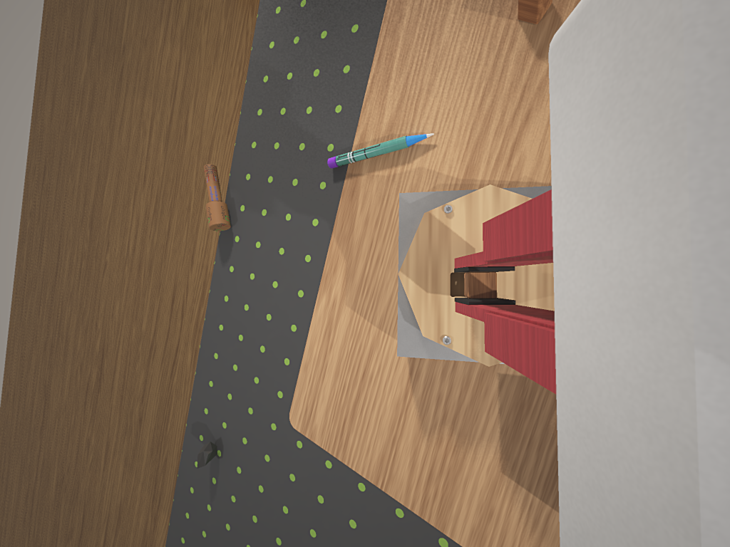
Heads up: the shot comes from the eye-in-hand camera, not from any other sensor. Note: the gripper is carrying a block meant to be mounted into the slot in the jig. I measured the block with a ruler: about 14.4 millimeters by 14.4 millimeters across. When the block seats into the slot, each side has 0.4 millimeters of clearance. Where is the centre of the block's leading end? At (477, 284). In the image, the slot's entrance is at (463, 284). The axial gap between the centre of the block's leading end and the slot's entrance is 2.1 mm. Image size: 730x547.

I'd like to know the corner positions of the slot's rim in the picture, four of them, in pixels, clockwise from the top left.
(450, 272), (476, 272), (476, 297), (450, 297)
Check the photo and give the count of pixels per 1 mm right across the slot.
1.7
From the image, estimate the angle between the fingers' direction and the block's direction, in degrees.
14.4
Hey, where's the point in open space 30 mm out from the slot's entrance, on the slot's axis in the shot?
(471, 286)
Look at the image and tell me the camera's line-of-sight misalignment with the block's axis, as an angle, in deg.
7.3
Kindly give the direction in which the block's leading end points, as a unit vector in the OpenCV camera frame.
[0.25, 0.02, 0.97]
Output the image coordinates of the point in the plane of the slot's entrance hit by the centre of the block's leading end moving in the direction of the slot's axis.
(476, 284)
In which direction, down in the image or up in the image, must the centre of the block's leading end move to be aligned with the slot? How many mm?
0 mm
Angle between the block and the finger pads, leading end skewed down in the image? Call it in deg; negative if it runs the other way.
0.0
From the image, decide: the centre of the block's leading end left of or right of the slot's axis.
right
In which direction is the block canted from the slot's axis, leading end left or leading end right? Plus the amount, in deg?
2.6° right
